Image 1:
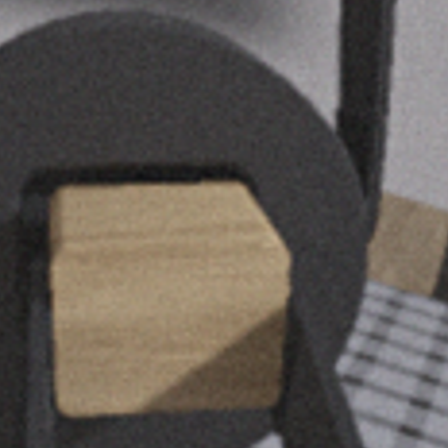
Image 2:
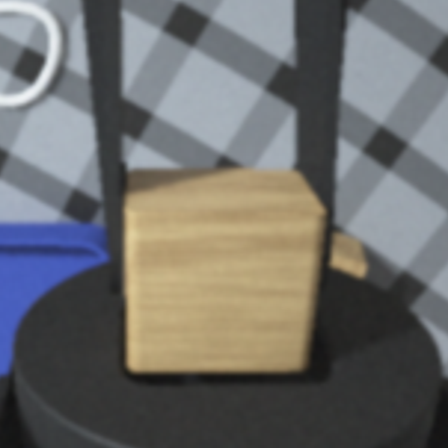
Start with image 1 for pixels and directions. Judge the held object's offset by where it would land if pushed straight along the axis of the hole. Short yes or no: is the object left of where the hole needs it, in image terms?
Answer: No
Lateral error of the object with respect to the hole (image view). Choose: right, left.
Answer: Right
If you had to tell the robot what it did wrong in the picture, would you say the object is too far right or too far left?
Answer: I'd say it's too far right.
